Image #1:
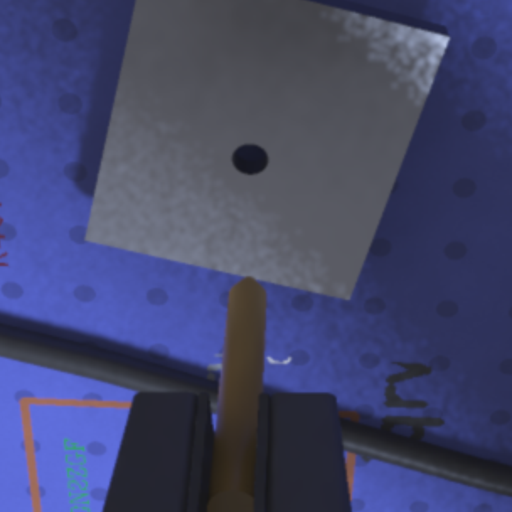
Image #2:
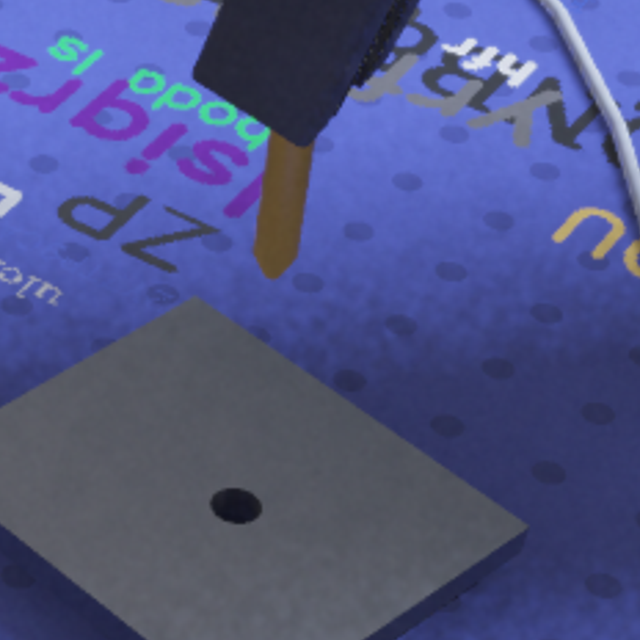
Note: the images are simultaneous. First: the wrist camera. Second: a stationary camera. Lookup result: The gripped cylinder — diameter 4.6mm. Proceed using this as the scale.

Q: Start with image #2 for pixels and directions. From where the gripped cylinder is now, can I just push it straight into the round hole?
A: No. Tilt the gripped cylinder's back end 2.6° right and 2.3° toward the camera, pivoting on its tip. Shift the gripped cylinder 0.0012 m right and 0.0024 m toward the camera. Then guide it straight in.
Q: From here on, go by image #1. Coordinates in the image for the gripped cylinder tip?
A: (248, 282)
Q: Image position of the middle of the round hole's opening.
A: (250, 159)
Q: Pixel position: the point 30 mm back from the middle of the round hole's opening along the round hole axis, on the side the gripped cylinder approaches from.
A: (234, 292)
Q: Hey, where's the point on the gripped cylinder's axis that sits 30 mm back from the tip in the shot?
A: (234, 487)
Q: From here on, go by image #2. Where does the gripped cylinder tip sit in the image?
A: (272, 274)
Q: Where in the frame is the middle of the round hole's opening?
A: (236, 505)
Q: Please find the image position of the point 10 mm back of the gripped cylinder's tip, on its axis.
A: (283, 192)
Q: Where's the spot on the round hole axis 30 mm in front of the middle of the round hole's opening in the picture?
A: (280, 293)
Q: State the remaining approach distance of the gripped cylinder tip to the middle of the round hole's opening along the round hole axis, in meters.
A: 0.0304 m
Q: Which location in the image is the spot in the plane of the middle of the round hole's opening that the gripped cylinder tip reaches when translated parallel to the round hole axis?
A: (228, 489)
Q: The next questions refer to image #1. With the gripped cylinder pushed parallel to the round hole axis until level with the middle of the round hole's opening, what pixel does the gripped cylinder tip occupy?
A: (261, 148)
